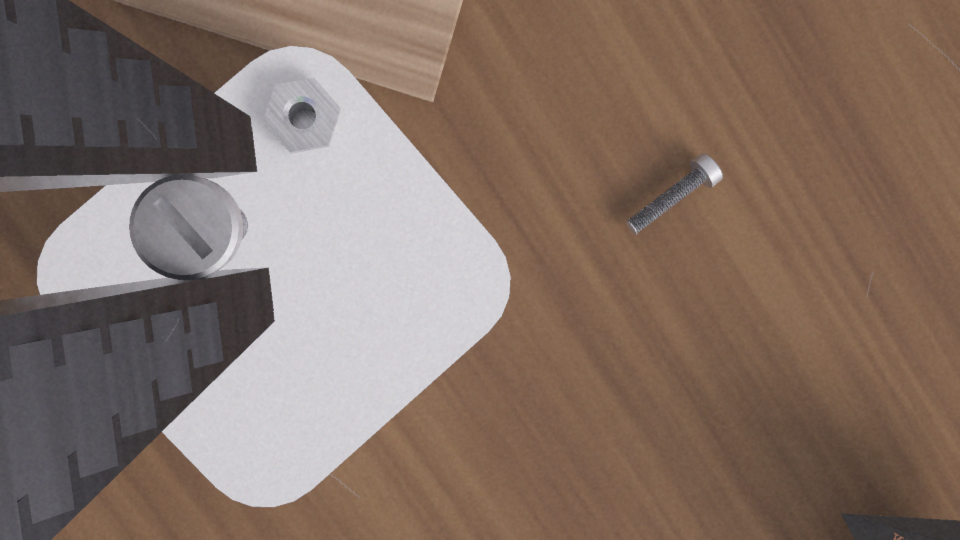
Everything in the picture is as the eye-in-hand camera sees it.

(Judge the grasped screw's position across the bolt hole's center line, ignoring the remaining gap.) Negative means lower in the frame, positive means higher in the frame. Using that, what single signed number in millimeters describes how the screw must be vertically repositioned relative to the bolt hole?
+19 mm
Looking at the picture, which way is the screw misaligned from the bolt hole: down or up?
Down
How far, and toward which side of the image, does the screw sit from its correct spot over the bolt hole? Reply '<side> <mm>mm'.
left 3mm
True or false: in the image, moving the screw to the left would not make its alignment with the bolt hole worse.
False
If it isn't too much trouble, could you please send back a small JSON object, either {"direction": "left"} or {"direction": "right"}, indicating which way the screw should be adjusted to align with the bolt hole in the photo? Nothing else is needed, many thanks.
{"direction": "right"}
